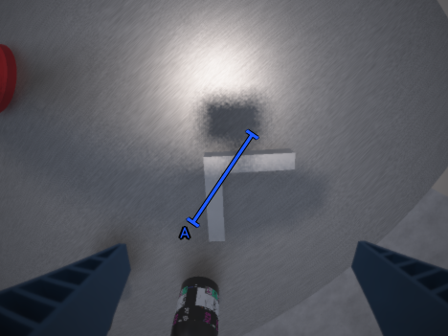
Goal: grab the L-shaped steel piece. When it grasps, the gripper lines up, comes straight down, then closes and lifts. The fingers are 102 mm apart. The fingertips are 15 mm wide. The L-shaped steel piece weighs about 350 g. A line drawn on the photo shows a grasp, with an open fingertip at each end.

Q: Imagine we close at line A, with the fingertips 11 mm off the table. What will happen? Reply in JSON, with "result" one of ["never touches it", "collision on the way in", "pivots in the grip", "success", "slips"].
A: {"result": "slips"}
